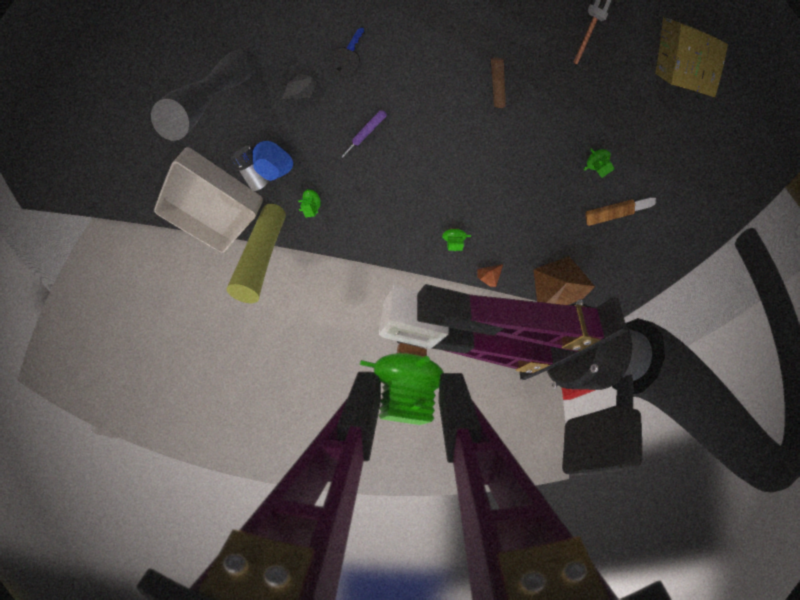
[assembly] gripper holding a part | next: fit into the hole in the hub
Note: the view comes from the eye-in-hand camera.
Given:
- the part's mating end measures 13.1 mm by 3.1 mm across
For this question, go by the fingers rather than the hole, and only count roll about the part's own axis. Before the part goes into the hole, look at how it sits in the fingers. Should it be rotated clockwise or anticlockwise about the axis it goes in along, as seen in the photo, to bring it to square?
It should be rotated anticlockwise.
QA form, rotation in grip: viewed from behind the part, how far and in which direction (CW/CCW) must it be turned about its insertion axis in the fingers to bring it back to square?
21° CCW
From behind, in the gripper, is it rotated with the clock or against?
with
